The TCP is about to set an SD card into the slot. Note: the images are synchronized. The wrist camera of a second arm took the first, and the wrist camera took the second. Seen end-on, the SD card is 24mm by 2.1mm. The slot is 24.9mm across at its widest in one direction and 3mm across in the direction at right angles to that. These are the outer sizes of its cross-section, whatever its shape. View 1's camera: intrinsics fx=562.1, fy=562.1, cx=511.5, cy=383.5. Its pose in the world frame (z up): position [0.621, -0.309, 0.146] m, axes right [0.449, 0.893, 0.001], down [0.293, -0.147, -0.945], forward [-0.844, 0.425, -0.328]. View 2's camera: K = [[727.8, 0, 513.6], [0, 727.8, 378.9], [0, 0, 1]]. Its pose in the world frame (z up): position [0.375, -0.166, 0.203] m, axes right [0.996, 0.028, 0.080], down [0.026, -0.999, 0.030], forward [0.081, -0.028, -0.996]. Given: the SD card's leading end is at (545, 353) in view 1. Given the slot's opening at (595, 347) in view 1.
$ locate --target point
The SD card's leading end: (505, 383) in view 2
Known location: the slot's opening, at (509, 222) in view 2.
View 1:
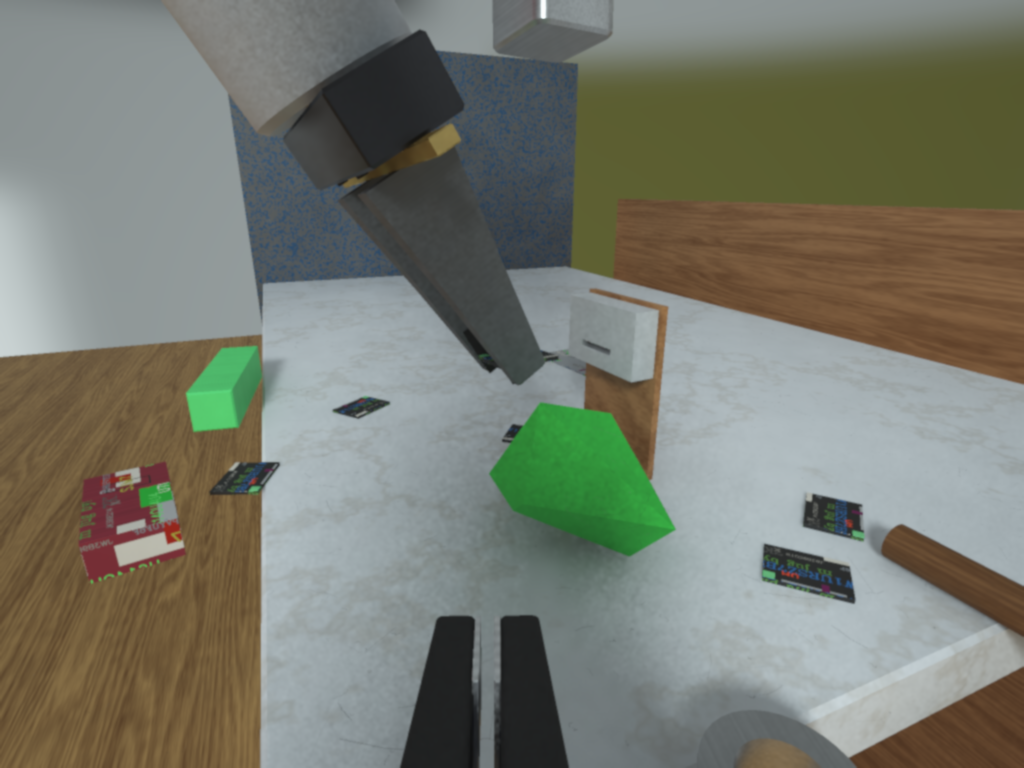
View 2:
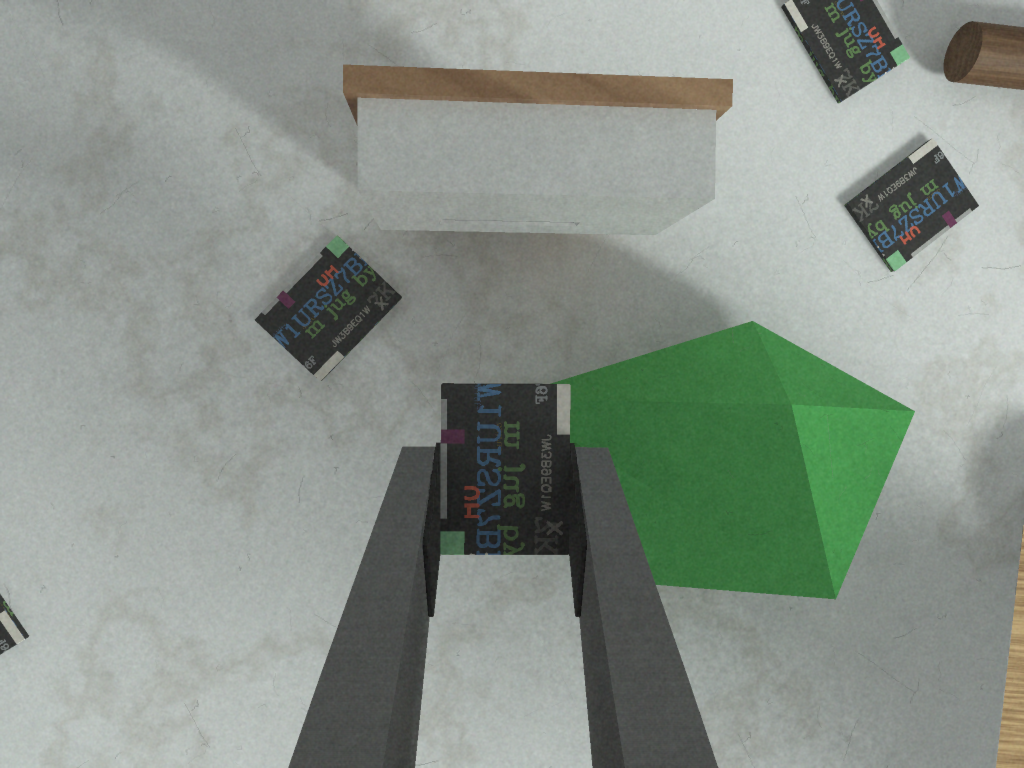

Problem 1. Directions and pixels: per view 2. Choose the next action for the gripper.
Twist the SD card 4 degrees clockwise, as seen from its tail end. Move the SD card 0.5 mm to the right and 0.7 mm away from the viewer. Then slide it straight in.
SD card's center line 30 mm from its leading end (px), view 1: (492, 361)
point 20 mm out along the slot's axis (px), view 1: (563, 352)
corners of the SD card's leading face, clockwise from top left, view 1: (533, 347), (558, 355), (558, 359), (534, 351)
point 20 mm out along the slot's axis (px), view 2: (508, 330)
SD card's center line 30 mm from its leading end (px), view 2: (504, 543)
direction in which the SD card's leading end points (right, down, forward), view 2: [0.01, -1.00, -0.03]
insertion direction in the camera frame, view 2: [0.01, -1.00, -0.03]
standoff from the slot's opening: 30.0 mm
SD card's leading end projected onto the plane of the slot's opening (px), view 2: (506, 222)
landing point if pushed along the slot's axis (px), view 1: (594, 346)
